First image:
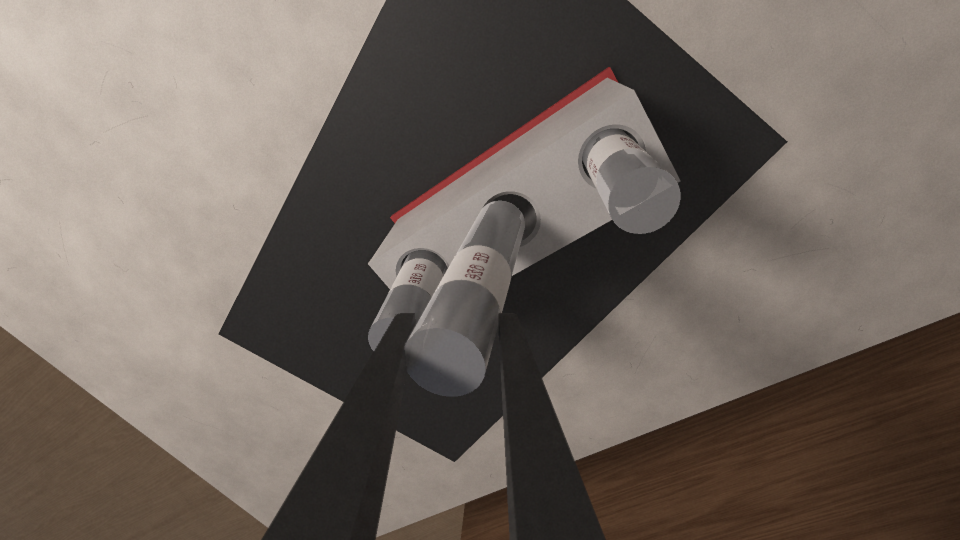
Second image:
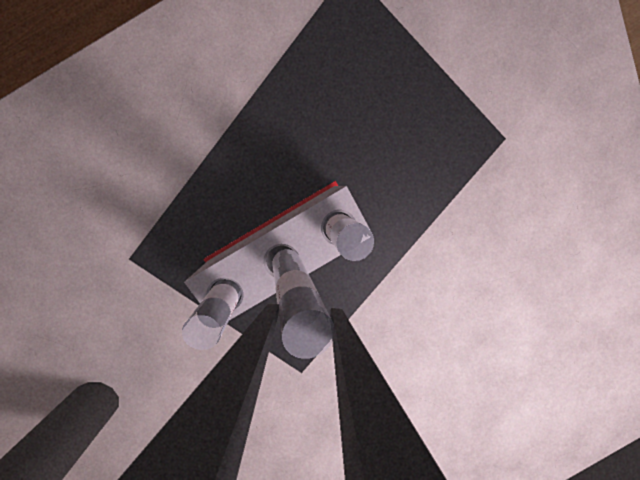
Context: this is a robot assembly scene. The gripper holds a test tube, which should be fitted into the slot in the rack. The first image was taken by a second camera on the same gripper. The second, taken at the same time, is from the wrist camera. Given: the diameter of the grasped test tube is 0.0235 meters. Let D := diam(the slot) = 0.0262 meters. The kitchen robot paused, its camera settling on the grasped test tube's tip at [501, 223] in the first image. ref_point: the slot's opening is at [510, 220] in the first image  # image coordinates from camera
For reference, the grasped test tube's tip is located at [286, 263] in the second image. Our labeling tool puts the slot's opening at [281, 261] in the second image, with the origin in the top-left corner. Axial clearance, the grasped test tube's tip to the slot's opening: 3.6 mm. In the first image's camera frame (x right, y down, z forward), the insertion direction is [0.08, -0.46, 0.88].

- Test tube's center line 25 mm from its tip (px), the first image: [492, 243]
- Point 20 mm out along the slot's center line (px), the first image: [509, 236]
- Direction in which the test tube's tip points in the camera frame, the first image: [0.19, -0.45, 0.87]
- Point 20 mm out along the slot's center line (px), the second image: [280, 268]
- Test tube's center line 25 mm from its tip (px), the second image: [289, 272]
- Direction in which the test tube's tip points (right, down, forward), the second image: [-0.21, -0.21, 0.96]
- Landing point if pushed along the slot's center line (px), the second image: [286, 261]
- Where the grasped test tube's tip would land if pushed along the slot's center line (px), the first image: [501, 220]
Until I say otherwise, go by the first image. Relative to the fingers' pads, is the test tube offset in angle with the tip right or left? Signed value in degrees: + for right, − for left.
11
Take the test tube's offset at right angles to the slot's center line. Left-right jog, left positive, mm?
-4.2 mm
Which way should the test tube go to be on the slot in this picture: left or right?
right
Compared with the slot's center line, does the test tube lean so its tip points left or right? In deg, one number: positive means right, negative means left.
6
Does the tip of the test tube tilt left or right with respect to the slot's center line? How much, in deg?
6 deg right
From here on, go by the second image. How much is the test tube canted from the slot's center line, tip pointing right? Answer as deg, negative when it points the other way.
-6
